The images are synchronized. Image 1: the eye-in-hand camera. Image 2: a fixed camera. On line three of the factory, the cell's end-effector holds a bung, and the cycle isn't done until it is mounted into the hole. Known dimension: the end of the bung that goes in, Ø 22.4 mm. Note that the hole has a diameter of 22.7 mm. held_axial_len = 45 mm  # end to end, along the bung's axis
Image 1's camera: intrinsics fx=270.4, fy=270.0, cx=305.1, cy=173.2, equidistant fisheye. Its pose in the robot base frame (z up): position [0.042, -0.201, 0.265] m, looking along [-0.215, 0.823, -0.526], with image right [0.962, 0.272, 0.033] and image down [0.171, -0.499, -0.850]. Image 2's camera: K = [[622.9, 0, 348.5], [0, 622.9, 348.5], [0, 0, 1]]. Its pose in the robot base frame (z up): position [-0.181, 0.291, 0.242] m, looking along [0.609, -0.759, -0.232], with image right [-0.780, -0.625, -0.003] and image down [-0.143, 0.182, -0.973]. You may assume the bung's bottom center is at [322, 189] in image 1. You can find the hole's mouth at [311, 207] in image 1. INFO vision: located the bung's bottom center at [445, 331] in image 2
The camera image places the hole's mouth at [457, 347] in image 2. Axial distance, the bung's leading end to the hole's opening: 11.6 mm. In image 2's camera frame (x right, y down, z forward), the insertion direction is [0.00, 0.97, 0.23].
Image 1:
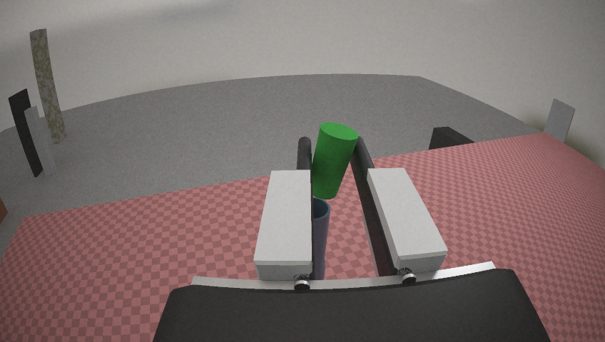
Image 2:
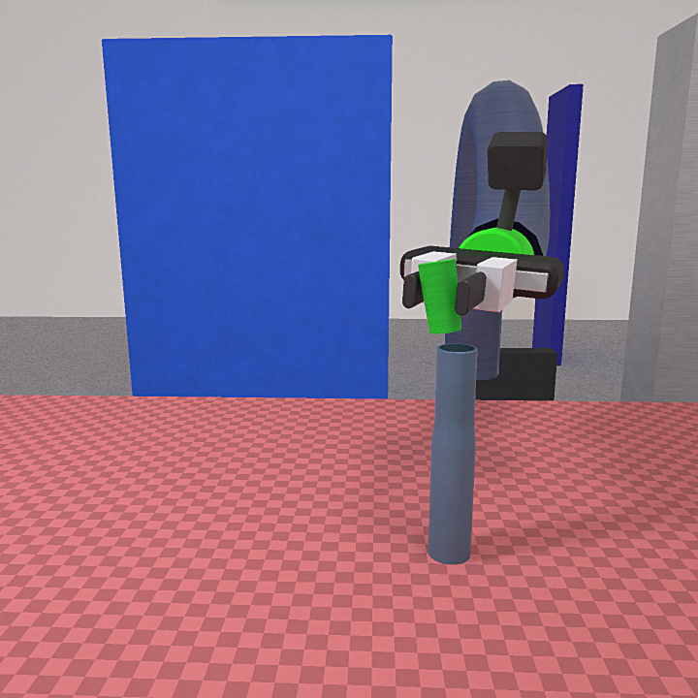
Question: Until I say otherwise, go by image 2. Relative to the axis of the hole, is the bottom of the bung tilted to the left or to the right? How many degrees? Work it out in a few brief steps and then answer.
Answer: Bottom at [445, 331]
30 mm back along its center line: [439, 284]
If it were straight, that would be at [447, 284]
The difference has a component of 7.6 px to the left
At about 1.6 px/mm, that's 7.6 / 1.6 = 4.7 mm
Its rear end leans asin(4.7 / 30) = 9° that way, so its bottom points to the right
So: 9 degrees right
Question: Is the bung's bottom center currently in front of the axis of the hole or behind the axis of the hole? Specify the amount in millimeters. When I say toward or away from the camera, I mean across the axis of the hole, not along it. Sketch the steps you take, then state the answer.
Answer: Image 2: bottom at [445, 331], hole at [457, 347]
Image 1: bottom at [322, 189], hole at [311, 207]
Let g be the gap along the axis, d the offset away from image 2's camera, and s the offset to the right in image 2
s ≈ -7.7 mm
In image 2 it looks 10.6 mm out along the axis: 0.97 g + 0.23 d = 10.6
In image 1 it looks 12.4 mm out along the axis: 0.78 g - 0.6 d - 0.18 s = 12.4
Solving: g = 11.7 mm, d = -3.2 mm
So: 3.2 mm in front
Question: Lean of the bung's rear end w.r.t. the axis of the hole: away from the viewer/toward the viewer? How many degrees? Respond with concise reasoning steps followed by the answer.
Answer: If it were straight, the bung would be seen about 78° from end-on
It's seen about 82° from end-on
Its rear end leans 82 - 78 = 4° away from the viewer, so its bottom points toward the viewer
So: 4 degrees away
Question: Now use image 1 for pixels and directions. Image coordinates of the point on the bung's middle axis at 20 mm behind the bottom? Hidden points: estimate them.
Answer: [329, 165]
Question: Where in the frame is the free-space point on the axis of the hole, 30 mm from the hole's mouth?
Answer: [313, 170]
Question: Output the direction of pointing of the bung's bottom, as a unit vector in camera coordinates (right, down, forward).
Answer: [-0.20, 0.83, 0.53]
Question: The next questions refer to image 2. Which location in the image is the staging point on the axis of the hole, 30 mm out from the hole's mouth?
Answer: [458, 302]
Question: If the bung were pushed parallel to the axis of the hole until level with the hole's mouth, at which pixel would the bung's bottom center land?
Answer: [444, 348]
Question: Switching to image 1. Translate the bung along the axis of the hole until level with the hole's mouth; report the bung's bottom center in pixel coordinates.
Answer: [321, 203]
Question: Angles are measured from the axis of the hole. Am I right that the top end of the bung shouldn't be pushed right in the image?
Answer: Yes
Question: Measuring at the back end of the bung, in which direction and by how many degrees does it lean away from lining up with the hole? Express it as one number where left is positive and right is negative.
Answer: -10°
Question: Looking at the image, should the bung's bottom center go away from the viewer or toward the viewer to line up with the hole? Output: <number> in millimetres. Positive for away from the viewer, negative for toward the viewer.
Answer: -5.4
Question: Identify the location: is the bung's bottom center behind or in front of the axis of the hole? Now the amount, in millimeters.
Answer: 5.4 mm behind
